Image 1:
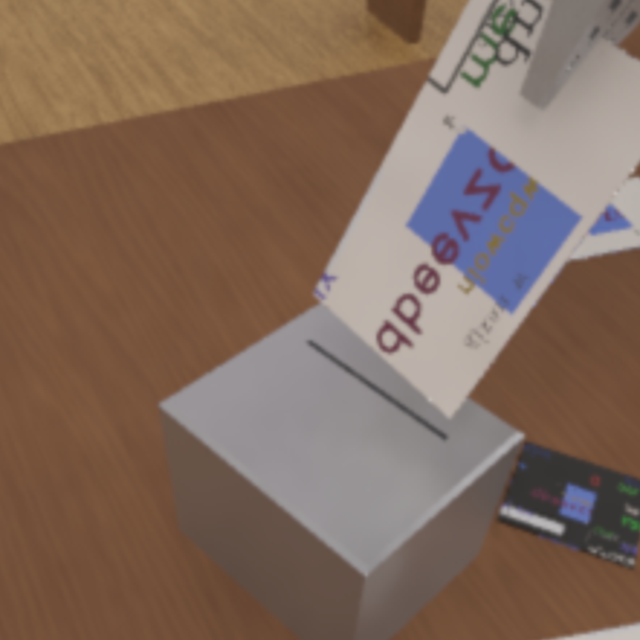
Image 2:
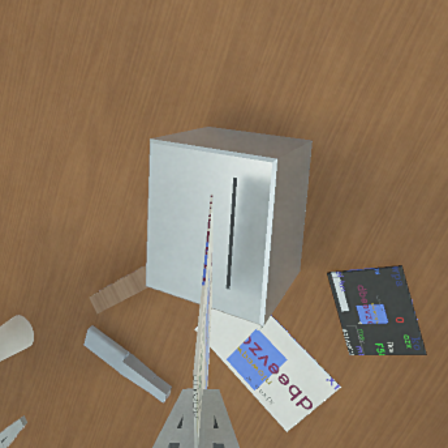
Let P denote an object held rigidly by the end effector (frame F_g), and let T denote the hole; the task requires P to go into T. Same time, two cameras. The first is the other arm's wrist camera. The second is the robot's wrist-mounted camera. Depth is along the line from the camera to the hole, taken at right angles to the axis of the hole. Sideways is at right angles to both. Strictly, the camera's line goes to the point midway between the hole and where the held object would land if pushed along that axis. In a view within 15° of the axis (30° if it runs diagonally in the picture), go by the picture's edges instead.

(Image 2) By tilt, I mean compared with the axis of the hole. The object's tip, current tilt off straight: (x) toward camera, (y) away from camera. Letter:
y
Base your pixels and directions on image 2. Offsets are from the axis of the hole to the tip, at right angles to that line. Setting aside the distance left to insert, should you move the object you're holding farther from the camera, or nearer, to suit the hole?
Nearer
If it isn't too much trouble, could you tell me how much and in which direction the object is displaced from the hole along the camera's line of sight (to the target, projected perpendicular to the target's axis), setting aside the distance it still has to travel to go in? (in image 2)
2.9 mm away from the camera
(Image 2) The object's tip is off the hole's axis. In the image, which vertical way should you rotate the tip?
Down
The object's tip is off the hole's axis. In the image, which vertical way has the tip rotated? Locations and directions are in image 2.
Up
